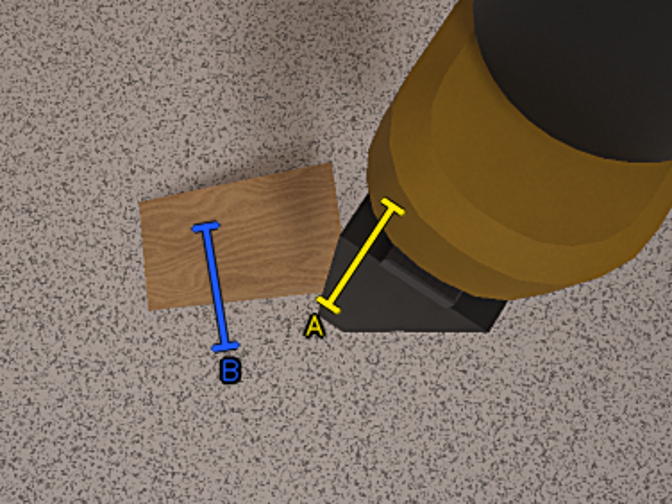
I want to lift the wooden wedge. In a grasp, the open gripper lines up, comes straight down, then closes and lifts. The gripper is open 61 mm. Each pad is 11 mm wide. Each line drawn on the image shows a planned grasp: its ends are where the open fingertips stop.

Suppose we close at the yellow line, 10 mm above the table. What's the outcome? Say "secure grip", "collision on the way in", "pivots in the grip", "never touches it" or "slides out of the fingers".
slides out of the fingers
